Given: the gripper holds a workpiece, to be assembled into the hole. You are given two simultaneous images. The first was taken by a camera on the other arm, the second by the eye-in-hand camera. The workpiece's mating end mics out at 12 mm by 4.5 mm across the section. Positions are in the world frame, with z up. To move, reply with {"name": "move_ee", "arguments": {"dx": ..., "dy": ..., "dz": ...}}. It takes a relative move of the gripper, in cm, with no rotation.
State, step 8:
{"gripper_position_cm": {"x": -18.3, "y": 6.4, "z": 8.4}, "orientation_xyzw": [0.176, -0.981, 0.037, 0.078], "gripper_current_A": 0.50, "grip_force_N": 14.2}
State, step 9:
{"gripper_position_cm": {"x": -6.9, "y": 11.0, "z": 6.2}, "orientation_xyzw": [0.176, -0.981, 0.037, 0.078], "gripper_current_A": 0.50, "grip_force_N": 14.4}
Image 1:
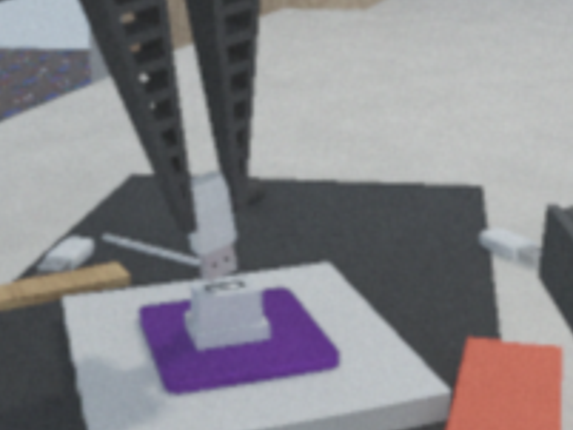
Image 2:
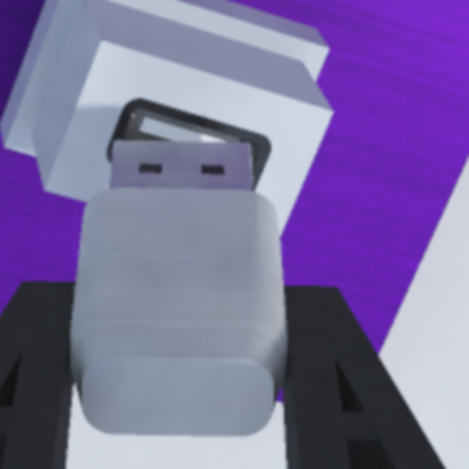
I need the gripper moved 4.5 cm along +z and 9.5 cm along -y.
{"name": "move_ee", "arguments": {"dx": 0.0, "dy": -9.5, "dz": 4.5}}
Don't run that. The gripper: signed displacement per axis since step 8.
{"x": 11.4, "y": 4.6, "z": -2.2}
